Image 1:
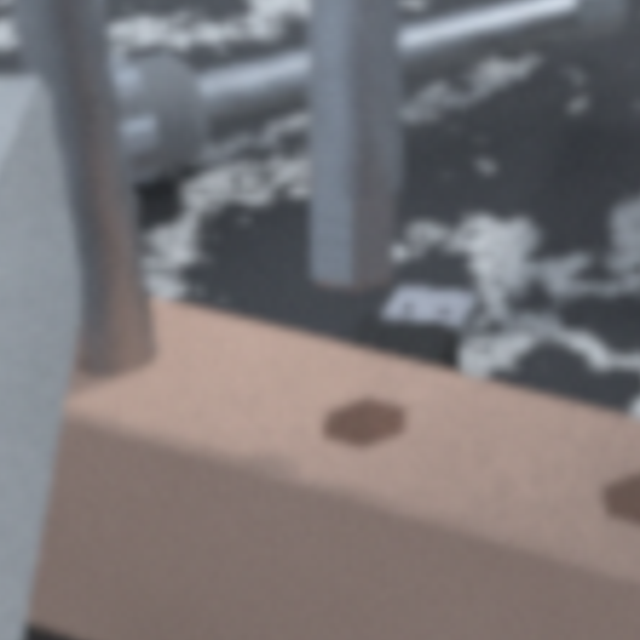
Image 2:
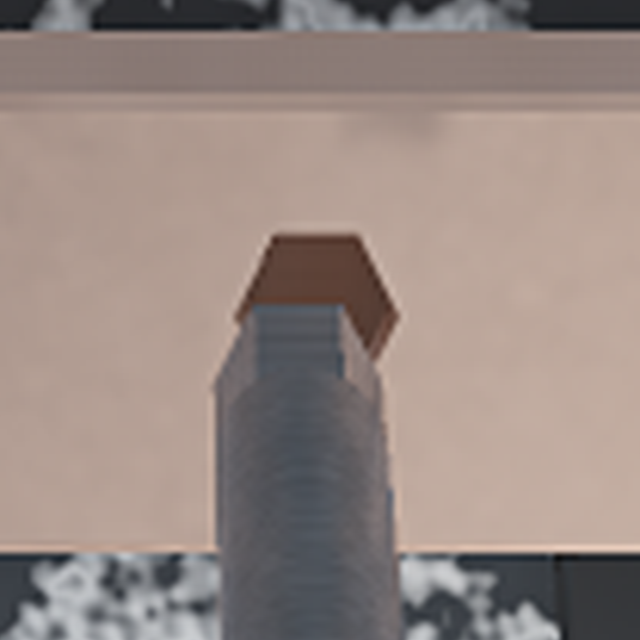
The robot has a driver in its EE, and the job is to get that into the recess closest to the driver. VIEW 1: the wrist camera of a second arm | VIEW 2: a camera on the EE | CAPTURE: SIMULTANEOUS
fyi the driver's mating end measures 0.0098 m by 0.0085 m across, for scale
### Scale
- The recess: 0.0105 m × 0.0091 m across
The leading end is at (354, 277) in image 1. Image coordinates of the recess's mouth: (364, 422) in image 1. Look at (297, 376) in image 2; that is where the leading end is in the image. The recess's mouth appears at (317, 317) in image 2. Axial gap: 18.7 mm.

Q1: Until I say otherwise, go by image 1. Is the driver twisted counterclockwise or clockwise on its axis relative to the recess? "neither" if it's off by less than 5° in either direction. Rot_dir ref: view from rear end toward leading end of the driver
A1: neither
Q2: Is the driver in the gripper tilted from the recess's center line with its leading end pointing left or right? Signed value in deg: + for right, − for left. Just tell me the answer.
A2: -6
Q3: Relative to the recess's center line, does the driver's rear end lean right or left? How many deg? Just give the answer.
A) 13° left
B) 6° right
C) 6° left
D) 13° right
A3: B
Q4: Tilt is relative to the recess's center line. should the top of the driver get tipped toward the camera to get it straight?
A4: yes
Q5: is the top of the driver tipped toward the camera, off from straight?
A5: no
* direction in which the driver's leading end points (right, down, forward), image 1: [-0.02, 0.98, 0.22]
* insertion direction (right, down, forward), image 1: [0.05, 0.90, 0.44]
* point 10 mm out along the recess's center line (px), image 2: (313, 347)
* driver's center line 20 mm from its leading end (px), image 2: (307, 545)
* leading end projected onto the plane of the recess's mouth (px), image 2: (305, 317)
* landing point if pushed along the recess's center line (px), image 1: (370, 423)
